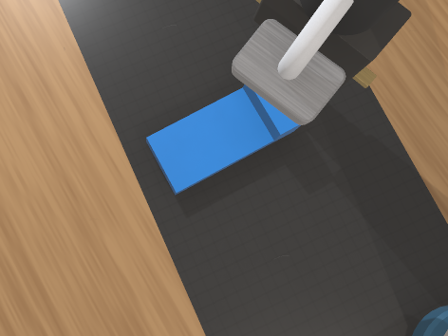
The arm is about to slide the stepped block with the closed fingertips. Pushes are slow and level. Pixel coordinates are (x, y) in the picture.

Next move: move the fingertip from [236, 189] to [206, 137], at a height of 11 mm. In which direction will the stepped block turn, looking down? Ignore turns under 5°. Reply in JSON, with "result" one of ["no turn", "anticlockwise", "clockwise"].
{"result": "clockwise"}
